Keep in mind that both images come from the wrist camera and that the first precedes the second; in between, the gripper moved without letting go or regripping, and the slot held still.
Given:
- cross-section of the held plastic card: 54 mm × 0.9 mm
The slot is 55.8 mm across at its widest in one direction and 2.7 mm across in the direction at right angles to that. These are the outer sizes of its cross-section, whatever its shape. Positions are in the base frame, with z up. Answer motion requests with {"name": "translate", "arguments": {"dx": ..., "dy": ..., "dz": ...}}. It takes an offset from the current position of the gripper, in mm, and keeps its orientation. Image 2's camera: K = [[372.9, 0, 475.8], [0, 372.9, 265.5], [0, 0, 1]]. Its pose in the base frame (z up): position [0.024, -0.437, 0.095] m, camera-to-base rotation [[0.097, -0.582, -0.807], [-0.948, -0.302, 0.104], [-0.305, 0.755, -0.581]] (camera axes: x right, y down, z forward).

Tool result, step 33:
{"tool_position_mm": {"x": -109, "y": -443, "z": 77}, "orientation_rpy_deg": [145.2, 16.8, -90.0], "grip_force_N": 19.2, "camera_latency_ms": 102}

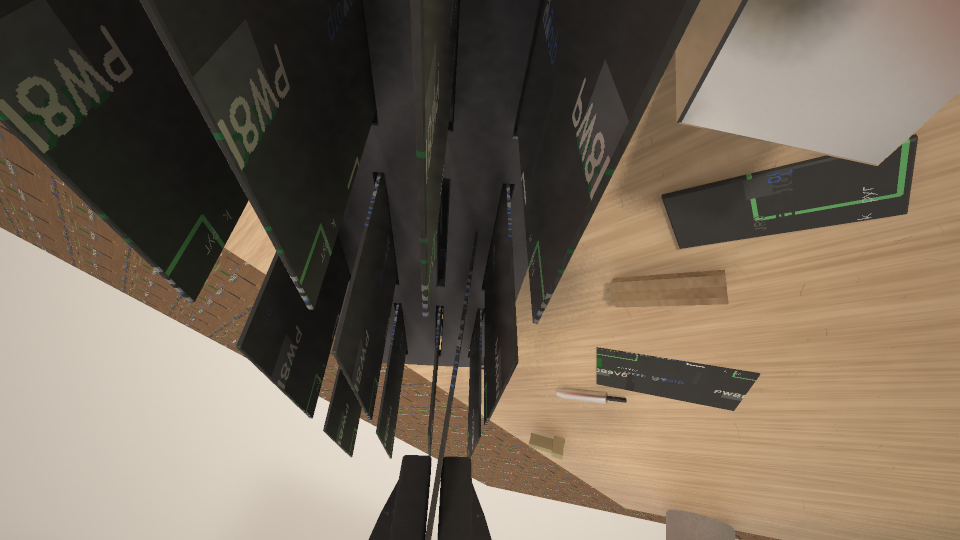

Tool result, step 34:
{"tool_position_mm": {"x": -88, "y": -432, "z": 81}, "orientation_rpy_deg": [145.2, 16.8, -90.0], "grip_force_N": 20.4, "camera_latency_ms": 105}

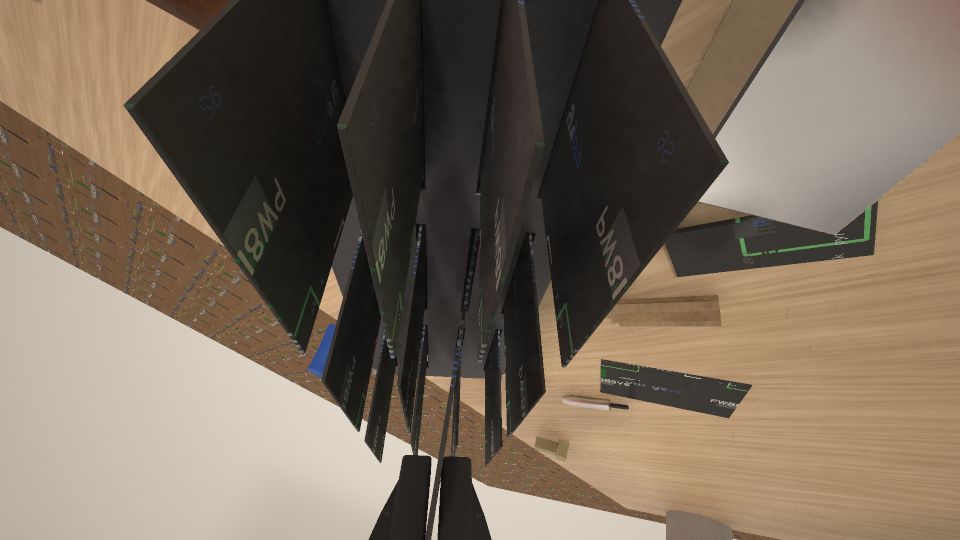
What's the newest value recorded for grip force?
20.4 N

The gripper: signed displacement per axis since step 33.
{"x": 21, "y": 11, "z": 4}

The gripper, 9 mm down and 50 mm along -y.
{"name": "translate", "arguments": {"dx": 0, "dy": -50, "dz": -9}}

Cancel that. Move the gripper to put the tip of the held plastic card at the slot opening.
{"name": "translate", "arguments": {"dx": -1, "dy": 1, "dz": -3}}
